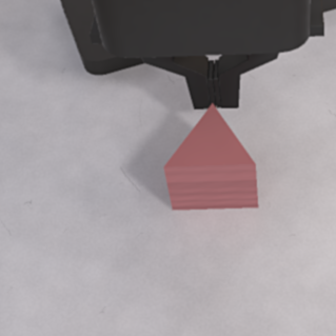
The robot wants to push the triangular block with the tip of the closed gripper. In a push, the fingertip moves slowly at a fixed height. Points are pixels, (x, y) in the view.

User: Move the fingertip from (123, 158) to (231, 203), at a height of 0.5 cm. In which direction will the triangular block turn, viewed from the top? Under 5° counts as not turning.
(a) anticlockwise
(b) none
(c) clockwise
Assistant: a
